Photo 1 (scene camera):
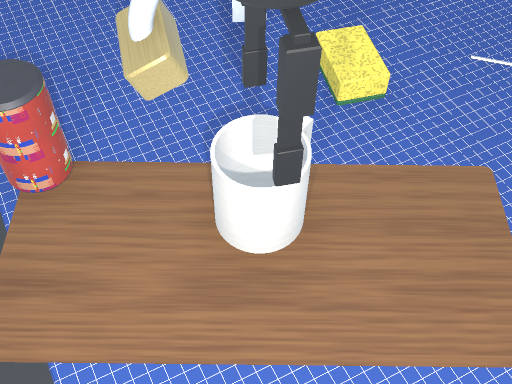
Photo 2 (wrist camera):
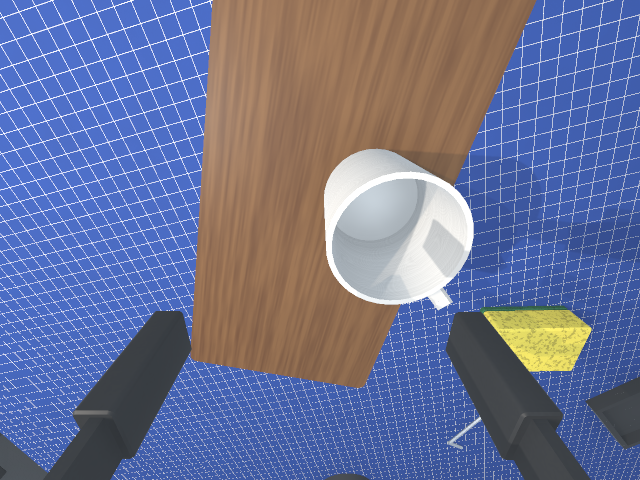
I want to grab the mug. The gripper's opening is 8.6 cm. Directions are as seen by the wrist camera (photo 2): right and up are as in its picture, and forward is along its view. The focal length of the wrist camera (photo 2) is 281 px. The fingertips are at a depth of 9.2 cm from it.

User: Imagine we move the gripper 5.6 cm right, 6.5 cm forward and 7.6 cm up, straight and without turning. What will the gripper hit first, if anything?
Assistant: Nothing

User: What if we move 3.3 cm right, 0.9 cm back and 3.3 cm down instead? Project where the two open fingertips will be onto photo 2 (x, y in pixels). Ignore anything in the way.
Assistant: [283, 452] and [571, 453]

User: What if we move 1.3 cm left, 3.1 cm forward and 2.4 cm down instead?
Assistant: [193, 362] and [387, 362]

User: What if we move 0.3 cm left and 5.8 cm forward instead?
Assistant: [233, 295] and [394, 296]

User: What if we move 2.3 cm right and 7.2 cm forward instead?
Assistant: [285, 291] and [432, 291]

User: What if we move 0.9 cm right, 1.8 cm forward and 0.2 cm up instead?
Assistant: [233, 310] and [450, 311]

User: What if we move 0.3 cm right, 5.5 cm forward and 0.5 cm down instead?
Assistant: [242, 305] and [406, 306]

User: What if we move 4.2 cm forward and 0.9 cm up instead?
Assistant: [229, 282] and [409, 283]

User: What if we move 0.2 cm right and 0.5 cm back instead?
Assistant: [188, 335] and [463, 336]
